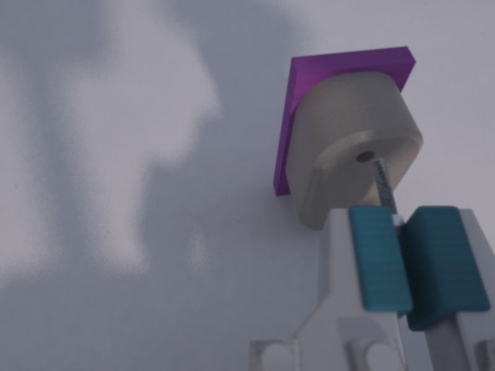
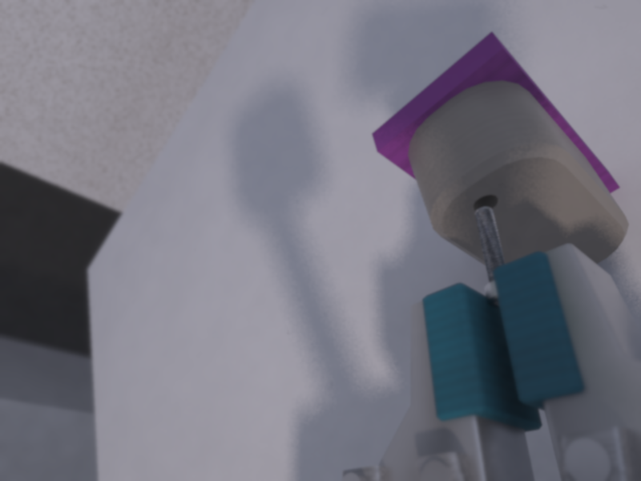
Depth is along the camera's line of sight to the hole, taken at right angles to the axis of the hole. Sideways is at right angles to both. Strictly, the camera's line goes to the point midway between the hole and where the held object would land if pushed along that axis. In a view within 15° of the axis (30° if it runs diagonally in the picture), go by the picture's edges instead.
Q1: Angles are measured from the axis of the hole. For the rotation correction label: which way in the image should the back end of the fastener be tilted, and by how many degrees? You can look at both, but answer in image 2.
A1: Right, 9°
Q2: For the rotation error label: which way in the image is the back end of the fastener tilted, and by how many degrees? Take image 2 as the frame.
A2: Left, 9°
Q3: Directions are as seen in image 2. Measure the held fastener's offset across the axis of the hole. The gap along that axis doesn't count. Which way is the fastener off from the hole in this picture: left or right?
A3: left
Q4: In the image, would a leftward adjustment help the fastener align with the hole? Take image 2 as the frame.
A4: No
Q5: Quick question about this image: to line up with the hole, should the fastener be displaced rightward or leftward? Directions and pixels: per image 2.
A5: It should be displaced rightward.
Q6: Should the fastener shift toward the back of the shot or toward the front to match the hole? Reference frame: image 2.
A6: Toward the back
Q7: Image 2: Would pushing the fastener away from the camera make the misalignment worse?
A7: No
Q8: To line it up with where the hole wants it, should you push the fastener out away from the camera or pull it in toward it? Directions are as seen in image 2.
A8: Push out
